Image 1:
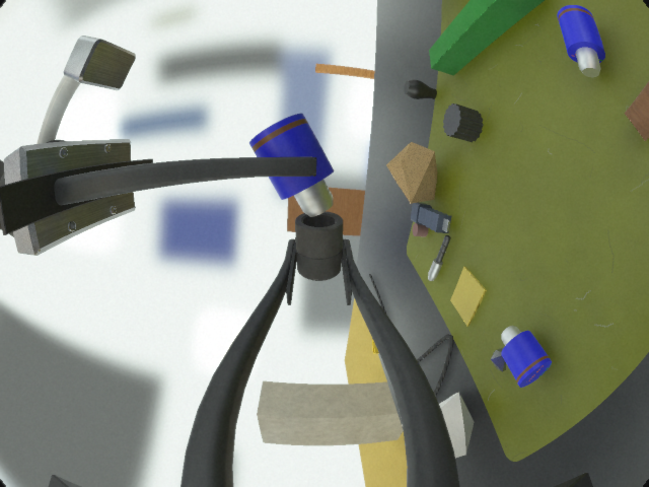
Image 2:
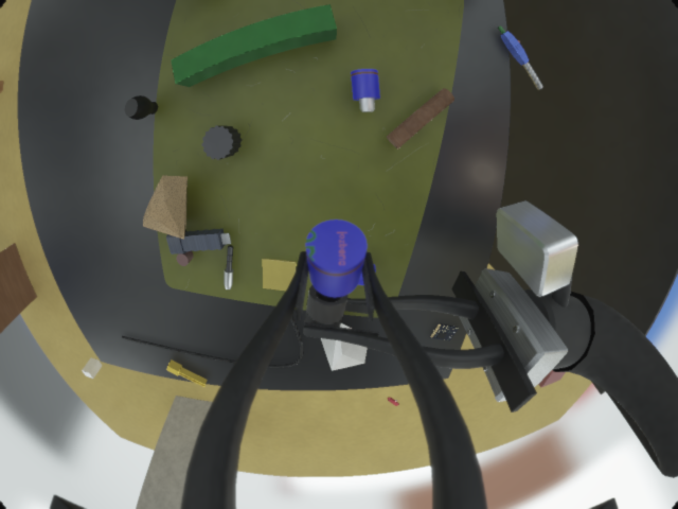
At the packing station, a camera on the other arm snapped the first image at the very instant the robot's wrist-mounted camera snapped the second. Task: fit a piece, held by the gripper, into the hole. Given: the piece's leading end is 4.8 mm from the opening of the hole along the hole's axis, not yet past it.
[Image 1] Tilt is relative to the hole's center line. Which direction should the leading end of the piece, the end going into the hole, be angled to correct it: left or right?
left
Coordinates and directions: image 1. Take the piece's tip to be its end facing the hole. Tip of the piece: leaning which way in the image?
Right
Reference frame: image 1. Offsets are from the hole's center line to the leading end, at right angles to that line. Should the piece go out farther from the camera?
Yes
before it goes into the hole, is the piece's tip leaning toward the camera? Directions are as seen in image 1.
yes
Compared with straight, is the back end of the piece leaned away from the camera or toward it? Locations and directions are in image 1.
Away from the camera
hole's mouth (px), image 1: (319, 219)
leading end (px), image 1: (321, 210)
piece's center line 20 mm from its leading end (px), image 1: (296, 165)
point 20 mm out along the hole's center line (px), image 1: (319, 170)
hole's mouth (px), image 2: (328, 292)
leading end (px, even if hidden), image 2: (334, 284)
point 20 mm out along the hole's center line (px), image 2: (335, 258)
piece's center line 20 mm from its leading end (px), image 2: (335, 264)
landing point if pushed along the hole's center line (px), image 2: (332, 291)
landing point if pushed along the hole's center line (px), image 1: (321, 221)
